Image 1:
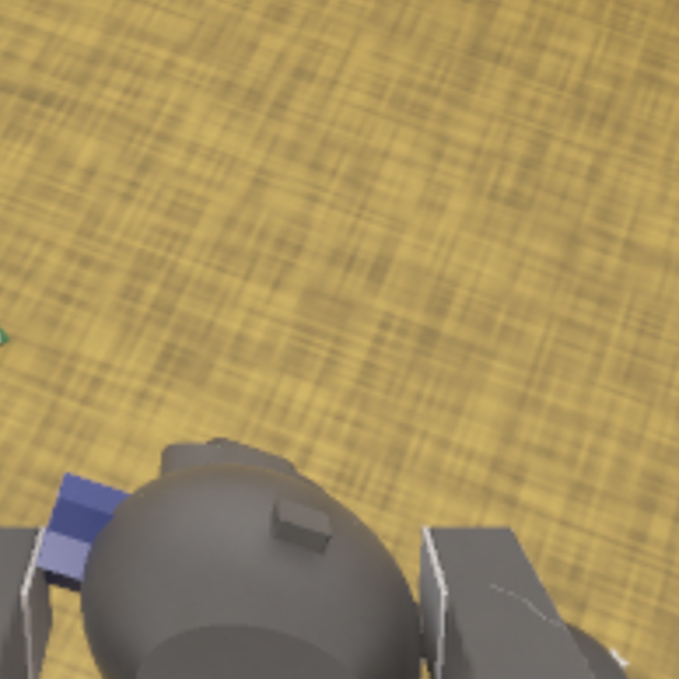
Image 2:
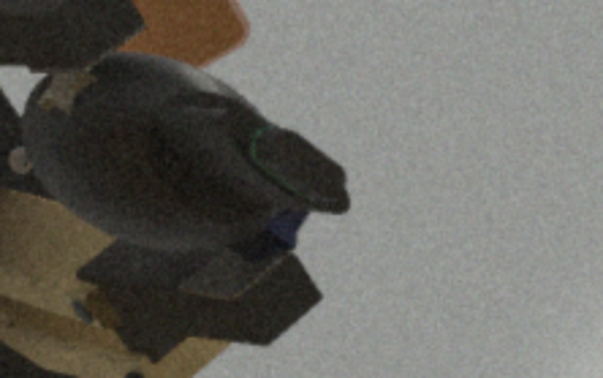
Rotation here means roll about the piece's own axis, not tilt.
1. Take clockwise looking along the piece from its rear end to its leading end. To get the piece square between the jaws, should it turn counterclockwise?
Yes
